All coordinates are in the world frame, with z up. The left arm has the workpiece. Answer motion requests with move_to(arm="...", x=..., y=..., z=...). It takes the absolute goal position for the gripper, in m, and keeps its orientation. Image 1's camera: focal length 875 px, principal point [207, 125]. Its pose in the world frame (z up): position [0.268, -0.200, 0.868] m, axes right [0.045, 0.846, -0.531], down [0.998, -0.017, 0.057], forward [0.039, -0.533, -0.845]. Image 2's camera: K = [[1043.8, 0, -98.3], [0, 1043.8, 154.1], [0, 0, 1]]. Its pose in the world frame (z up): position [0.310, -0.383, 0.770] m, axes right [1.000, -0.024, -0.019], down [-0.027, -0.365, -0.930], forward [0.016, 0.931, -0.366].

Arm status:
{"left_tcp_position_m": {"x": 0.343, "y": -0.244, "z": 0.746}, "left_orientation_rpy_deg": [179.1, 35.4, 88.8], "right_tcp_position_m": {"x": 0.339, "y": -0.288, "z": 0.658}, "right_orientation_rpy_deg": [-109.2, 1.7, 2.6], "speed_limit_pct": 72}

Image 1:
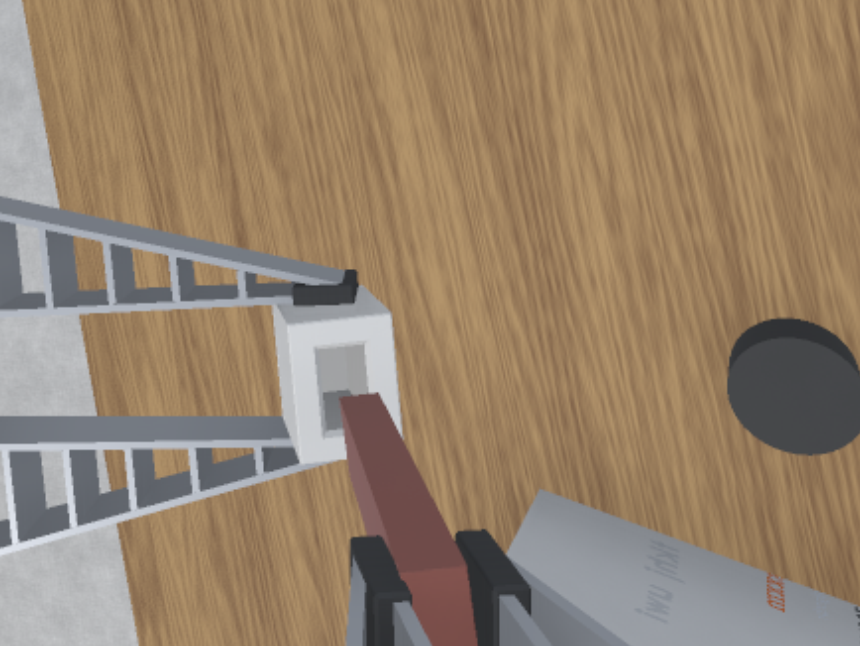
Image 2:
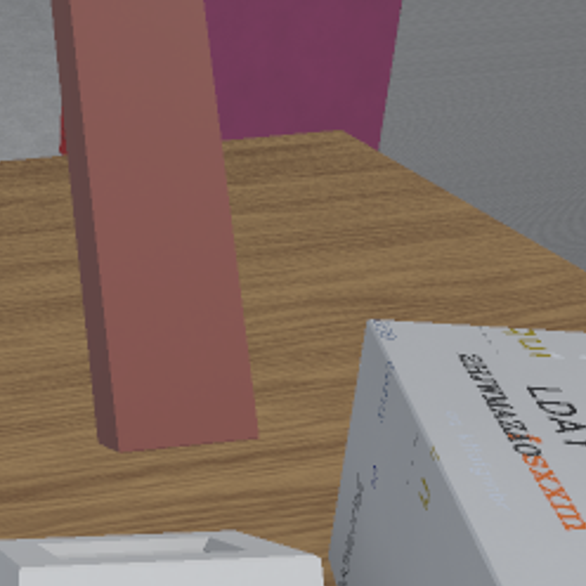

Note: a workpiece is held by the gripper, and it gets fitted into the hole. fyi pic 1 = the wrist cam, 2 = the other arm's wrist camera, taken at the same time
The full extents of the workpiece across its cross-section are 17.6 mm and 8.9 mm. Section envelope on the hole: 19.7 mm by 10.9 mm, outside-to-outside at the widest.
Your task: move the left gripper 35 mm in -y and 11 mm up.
move_to(arm="left", x=0.343, y=-0.279, z=0.757)
